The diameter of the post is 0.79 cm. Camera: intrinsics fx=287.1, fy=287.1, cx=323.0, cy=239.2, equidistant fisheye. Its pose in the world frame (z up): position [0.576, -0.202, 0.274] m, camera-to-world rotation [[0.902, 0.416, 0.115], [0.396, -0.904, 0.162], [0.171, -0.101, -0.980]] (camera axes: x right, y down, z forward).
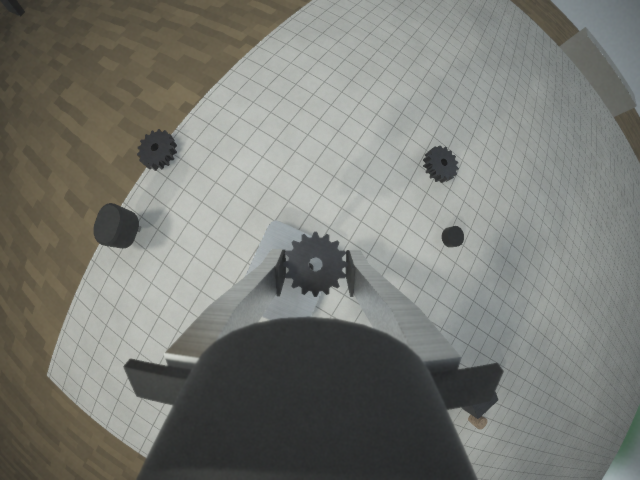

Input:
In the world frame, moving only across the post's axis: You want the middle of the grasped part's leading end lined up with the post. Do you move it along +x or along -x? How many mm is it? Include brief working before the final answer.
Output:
Move right ≈ -3.8 mm, along [0.92, 0.40, 0.00]
Move toward the bottom of the picture ≈ 2.7 mm, along [0.40, -0.92, 0.00]
x: -3.8 × 0.92 + 2.7 × 0.4 = -2.4 mm
Final answer: -x, 2.4 mm
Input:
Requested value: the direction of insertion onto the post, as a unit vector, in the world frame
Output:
[0.00, 0.00, -1.00]
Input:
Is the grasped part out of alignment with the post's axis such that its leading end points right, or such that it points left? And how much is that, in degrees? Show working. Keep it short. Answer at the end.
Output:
Leading end at [315, 264]
10 mm back along its center line: [315, 264]
If it were straight, that would be at [317, 263]
The difference has a component of 2.4 px left
At about 1.52 px/mm, that's 2.4 / 1.52 = 1.6 mm
Its tail end leans asin(1.6 / 10) = 9° that way, so its leading end points right
Final answer: Right, 9°
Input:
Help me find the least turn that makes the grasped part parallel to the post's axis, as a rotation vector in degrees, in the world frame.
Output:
[-5, 7, 0]
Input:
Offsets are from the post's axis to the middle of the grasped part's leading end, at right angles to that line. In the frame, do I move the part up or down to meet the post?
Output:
down
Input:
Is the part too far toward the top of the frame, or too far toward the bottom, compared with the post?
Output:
Too far toward the top
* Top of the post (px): [308, 268]
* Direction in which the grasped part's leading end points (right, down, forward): [-0.02, 0.07, 1.00]
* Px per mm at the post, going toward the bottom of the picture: 1.4
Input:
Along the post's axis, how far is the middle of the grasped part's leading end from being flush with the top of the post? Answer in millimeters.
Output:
Can't tell exactly when looking along the axis: about 0 to 20 mm. A side view would help.
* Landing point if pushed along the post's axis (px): [313, 264]
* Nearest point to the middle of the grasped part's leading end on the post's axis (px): [310, 268]
